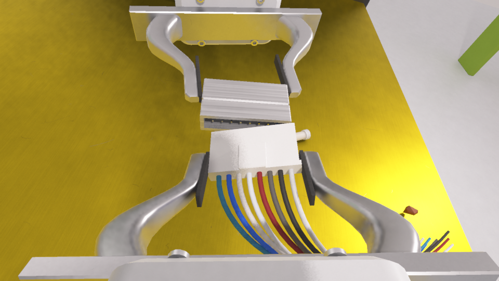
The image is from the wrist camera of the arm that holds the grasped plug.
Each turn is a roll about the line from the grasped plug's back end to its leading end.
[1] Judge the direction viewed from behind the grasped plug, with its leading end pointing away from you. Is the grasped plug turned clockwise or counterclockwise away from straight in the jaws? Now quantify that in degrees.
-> counterclockwise, 8°
